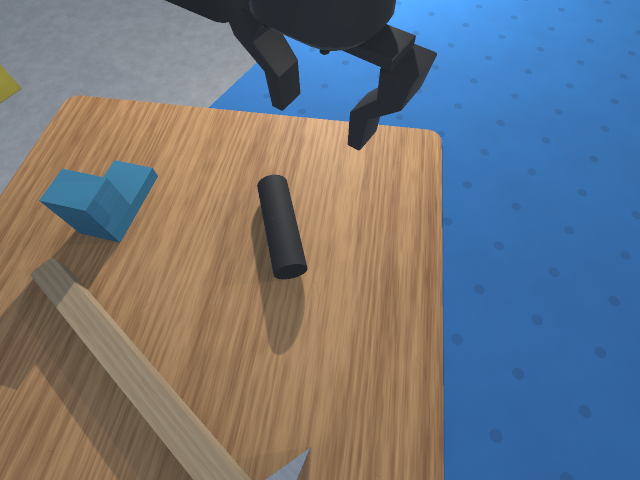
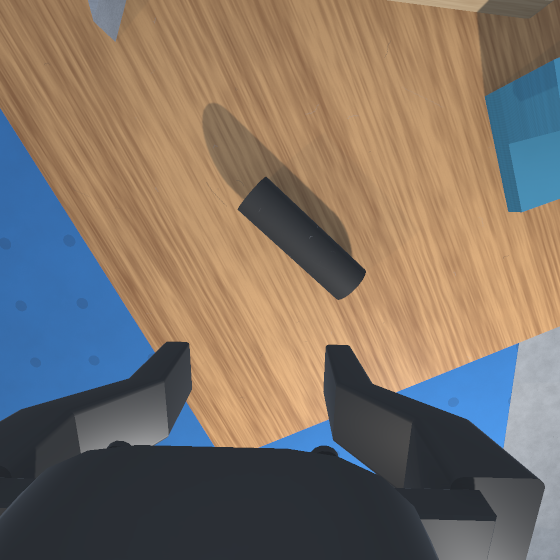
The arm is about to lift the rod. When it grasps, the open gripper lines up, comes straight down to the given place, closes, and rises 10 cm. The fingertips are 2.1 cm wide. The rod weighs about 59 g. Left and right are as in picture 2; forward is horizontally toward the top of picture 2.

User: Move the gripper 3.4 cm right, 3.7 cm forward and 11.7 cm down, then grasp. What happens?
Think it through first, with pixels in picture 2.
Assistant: Open fingertips: [281, 238] and [353, 239]
Their height above the table: 1.0 cm
Way in: a finger hits the rod at [280, 226].
Answer: A finger hits the rod on the way in.

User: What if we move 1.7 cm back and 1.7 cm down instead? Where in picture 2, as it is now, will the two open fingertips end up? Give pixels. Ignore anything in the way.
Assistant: [204, 381] and [318, 384]

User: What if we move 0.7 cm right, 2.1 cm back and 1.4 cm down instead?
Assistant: [219, 393] and [335, 395]
